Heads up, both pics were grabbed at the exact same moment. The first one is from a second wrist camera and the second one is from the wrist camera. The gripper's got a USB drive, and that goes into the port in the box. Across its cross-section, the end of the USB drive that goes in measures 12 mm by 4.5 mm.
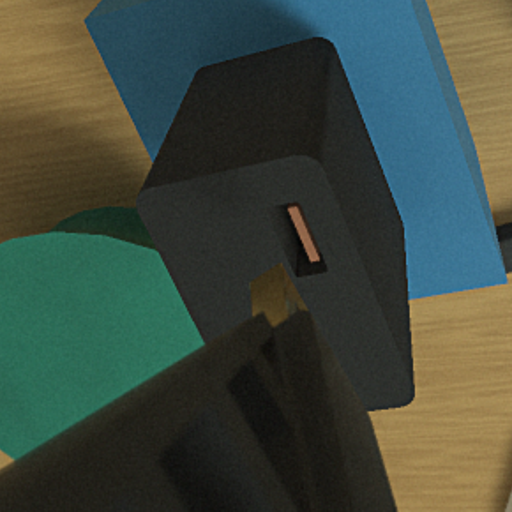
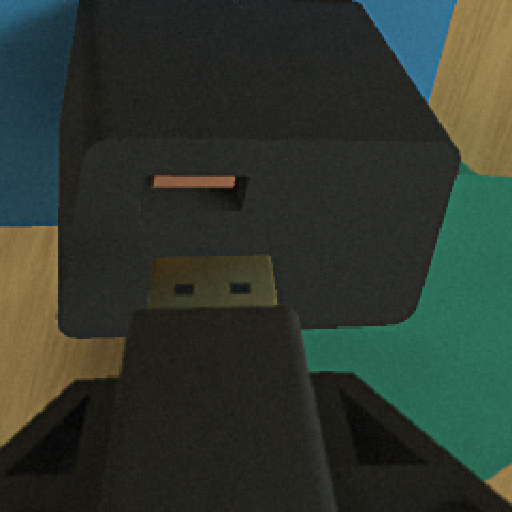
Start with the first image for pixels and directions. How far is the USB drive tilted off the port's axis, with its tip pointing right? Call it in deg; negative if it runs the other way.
-11.0
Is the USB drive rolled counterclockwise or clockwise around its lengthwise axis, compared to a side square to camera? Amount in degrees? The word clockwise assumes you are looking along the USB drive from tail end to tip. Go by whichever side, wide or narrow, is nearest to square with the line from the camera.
20.0 degrees counterclockwise
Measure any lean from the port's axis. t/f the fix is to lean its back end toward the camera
false
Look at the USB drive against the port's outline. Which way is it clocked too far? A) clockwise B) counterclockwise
B
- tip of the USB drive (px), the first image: (288, 313)
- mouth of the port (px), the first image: (297, 240)
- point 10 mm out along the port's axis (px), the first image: (288, 307)
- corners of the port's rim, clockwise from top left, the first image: (264, 208), (298, 201), (329, 272), (295, 278)
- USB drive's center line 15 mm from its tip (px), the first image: (305, 411)
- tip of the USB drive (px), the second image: (212, 278)
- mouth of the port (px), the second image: (194, 193)
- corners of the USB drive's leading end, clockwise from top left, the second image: (152, 256), (270, 253), (271, 301), (153, 303)
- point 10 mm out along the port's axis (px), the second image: (210, 273)
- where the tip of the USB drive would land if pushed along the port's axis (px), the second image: (194, 192)
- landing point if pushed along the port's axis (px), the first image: (298, 240)
